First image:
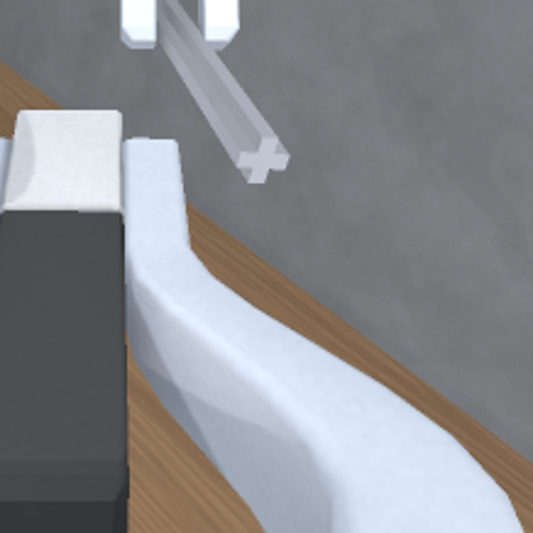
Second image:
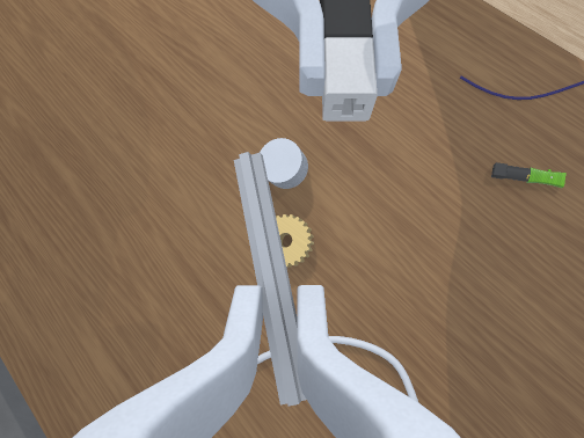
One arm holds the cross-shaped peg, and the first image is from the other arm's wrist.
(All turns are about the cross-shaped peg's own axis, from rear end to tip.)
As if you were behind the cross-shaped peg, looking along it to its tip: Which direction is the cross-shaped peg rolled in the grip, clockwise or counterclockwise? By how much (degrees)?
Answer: 12 deg counterclockwise

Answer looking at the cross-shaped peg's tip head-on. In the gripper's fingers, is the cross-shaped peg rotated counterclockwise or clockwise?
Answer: Clockwise

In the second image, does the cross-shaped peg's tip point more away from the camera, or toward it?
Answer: Away
